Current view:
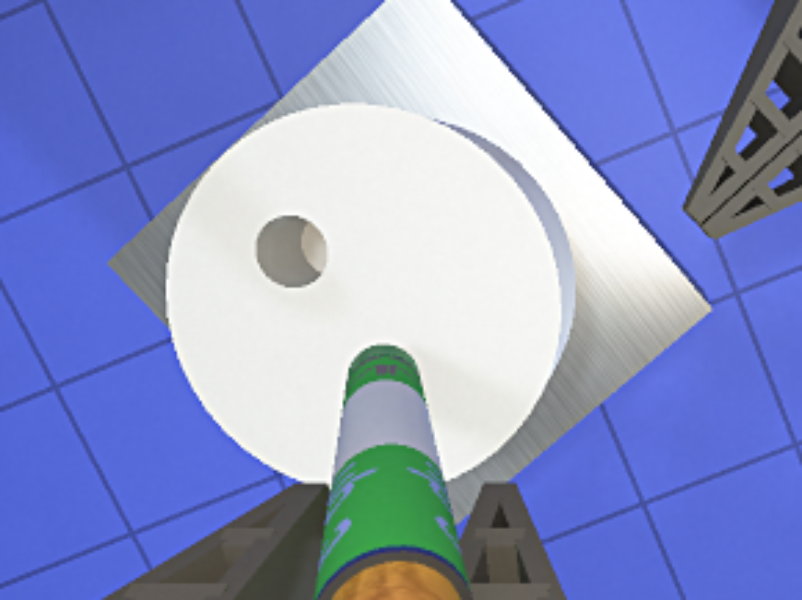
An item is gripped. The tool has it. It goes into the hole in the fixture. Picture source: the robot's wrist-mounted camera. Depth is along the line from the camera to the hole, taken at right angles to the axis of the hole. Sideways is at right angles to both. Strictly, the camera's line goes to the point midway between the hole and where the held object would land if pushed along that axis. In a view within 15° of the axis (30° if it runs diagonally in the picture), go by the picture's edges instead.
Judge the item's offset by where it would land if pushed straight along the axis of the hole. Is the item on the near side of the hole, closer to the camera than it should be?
Yes
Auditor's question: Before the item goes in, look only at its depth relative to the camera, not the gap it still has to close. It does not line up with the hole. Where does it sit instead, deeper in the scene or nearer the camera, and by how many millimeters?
Nearer the camera, 9.8 mm
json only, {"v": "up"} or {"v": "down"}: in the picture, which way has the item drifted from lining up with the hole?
{"v": "down"}
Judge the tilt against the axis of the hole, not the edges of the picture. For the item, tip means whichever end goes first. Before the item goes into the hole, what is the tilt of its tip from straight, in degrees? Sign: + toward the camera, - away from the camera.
-16°
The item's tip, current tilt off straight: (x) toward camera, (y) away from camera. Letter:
y
